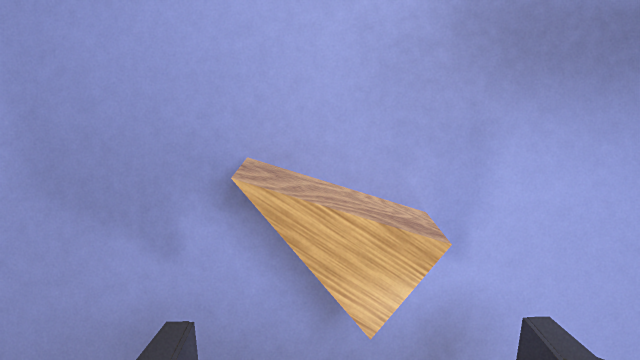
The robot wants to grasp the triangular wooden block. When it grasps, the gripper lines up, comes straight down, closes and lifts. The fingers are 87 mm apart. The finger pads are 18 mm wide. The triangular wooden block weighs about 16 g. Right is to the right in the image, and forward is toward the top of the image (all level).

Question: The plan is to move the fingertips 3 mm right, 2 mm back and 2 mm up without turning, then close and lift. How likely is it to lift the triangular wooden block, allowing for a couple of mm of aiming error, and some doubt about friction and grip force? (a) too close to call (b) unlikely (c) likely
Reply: b
